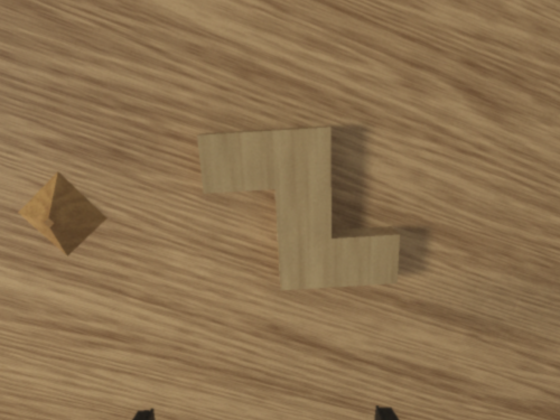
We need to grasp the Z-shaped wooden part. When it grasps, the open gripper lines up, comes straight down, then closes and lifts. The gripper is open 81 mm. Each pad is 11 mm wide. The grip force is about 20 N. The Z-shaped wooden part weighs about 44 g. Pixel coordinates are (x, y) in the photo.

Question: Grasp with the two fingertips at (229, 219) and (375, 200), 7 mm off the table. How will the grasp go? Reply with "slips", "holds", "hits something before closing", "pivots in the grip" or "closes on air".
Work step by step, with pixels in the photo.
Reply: Way in: clear.
The fingers overlap it by 9 mm from their tips.
Width at the pads: 29 mm
Once gripped, the pads press on it head-on.
Weight: about 44 g
Center of mass: (302, 210), 1 mm horizontally from the middle of where it's gripped
The pads can hold that.
Answer: holds
